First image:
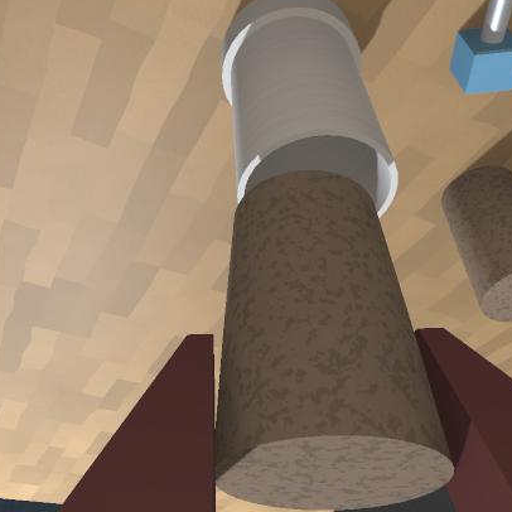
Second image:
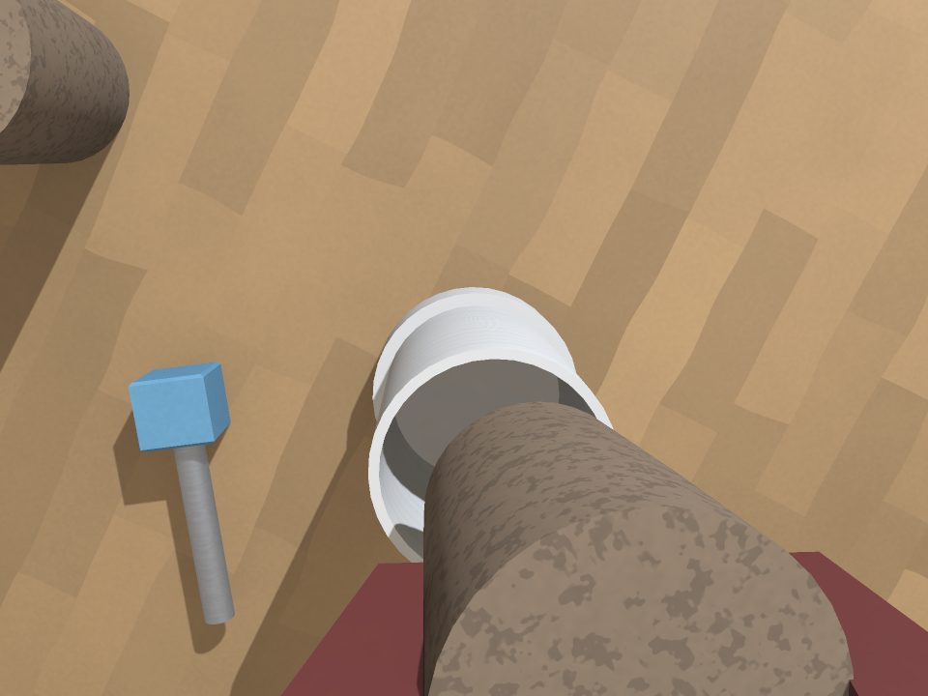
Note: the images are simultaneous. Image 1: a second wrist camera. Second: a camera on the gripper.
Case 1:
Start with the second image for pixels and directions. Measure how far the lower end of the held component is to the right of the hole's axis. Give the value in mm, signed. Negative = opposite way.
3
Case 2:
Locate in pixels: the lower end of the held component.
[534, 510]
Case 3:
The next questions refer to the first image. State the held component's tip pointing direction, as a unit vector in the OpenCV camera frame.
[0.01, -0.73, 0.69]
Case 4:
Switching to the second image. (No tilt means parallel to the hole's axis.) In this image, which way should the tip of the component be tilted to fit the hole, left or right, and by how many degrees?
Right, 3 degrees
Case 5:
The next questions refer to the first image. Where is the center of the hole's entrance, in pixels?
[317, 193]
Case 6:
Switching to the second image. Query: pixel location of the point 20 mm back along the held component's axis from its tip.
[575, 587]
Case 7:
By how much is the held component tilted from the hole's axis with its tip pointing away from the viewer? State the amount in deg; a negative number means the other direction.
0
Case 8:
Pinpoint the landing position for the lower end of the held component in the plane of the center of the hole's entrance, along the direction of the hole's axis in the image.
[526, 485]
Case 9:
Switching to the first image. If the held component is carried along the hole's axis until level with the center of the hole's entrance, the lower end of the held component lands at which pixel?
[297, 187]
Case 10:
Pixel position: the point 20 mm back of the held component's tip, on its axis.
[314, 327]
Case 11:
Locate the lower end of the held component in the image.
[304, 222]
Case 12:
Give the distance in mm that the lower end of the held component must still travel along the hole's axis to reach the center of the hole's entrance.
8 mm
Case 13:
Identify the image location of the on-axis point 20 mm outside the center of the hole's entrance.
[336, 283]
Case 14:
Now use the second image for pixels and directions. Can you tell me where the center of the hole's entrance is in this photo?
[494, 472]
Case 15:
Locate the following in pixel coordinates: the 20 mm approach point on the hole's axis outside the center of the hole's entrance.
[510, 537]
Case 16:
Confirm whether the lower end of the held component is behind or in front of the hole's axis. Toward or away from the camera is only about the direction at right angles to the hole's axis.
Behind
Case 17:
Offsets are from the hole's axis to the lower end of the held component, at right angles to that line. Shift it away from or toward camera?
Toward
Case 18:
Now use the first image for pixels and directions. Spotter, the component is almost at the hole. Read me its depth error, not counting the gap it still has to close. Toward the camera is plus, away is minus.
+2 mm
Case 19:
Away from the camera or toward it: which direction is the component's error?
Toward the camera.
